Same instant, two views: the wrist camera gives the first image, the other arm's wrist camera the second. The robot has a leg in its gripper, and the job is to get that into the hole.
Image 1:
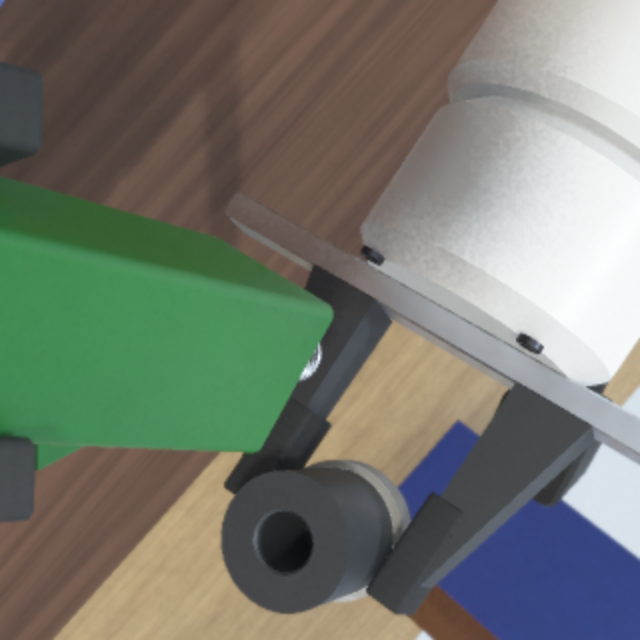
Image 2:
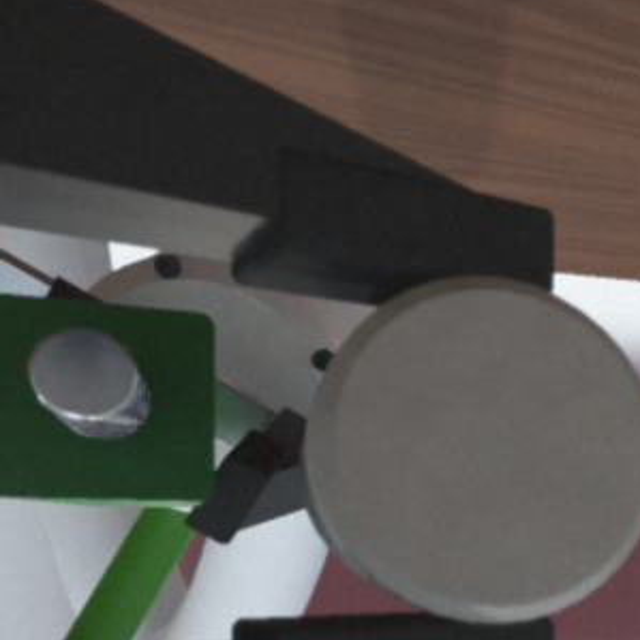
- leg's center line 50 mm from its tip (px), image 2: (120, 425)
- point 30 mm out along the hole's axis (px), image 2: (385, 490)
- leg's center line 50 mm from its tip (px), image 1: (124, 325)
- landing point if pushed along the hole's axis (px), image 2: (71, 352)
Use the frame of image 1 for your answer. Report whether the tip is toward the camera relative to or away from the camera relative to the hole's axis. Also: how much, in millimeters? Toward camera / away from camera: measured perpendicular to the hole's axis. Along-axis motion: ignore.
toward, 9.6 mm
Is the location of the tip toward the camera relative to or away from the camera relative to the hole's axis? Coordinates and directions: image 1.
toward
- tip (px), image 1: (295, 353)
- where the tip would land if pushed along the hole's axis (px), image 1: (325, 359)
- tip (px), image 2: (84, 373)
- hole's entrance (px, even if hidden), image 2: (428, 475)
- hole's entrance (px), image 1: (282, 542)
